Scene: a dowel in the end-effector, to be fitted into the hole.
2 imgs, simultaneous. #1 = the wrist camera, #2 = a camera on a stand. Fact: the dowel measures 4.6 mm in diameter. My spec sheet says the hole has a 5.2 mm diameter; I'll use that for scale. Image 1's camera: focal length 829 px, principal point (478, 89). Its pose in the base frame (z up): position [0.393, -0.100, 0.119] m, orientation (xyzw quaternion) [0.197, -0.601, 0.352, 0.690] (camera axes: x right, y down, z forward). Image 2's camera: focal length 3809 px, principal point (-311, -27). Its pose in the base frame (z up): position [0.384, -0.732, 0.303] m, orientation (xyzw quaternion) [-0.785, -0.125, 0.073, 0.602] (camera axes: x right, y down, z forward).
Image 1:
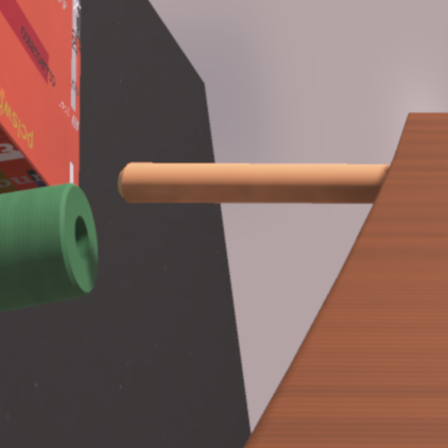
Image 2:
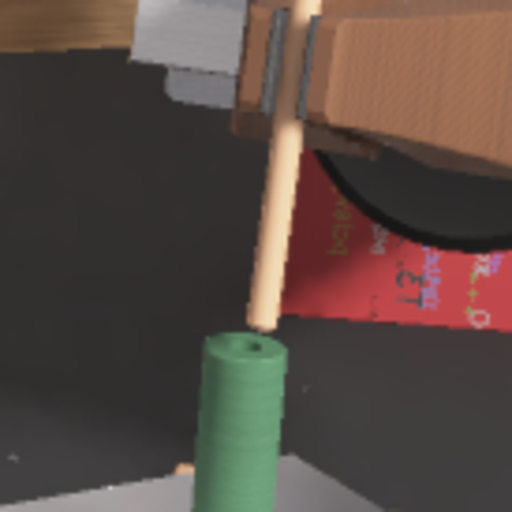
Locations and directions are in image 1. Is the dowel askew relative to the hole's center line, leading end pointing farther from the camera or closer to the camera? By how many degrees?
11° farther
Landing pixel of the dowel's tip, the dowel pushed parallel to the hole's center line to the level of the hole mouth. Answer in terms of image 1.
(78, 190)
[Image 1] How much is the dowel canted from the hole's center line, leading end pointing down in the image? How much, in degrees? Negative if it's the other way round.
-10
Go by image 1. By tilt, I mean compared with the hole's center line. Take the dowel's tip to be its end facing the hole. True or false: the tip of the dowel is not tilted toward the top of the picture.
False
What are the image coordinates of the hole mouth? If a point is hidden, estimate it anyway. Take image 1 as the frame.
(82, 238)
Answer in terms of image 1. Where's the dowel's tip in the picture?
(123, 182)
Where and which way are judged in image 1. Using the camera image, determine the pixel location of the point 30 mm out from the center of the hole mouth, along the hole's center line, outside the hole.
(345, 191)
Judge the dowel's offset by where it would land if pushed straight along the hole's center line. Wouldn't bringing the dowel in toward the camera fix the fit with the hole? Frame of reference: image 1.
Yes
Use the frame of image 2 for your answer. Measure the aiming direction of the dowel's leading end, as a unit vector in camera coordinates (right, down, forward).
[-0.13, 0.99, 0.03]
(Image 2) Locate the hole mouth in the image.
(245, 346)
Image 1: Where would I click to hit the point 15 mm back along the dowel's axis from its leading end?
(251, 183)
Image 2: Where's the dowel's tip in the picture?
(260, 329)
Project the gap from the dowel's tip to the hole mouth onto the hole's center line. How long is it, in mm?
4.9 mm
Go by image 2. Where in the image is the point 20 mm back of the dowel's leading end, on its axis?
(278, 202)
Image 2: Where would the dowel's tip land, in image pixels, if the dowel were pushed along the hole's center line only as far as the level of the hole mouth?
(258, 358)
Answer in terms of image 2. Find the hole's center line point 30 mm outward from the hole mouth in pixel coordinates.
(260, 164)
